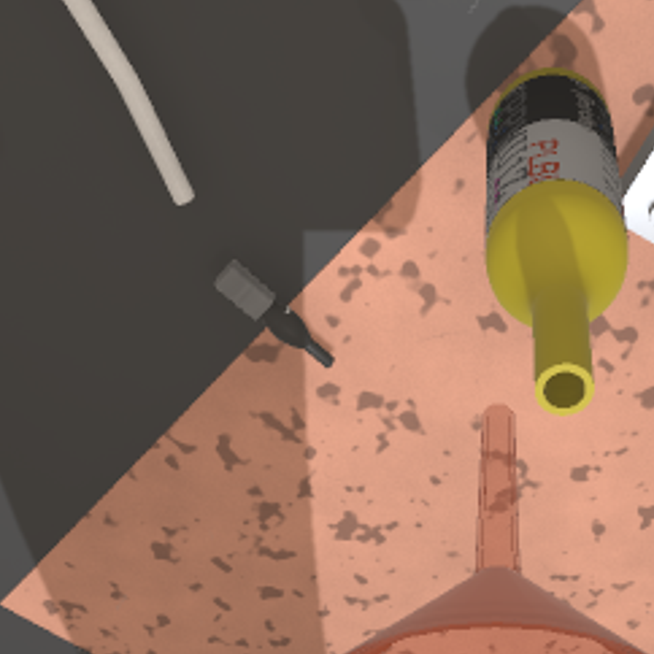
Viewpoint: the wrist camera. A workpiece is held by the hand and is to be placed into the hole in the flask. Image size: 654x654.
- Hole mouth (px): (564, 390)
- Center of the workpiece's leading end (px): (498, 417)
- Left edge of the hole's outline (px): (543, 391)
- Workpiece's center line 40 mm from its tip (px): (497, 601)
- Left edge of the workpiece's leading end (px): (482, 418)
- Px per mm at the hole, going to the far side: 4.7
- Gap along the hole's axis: 27 mm
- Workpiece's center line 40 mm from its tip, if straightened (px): (498, 599)
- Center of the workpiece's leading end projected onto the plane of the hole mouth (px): (498, 320)
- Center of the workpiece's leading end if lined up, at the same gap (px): (570, 487)
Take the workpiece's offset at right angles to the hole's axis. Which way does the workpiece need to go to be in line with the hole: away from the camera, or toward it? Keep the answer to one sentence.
It needs to go away from the camera.
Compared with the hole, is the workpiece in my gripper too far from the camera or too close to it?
It's too close to the camera.
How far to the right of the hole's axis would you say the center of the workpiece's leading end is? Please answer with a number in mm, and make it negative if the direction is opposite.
-11
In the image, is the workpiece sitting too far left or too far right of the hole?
Left
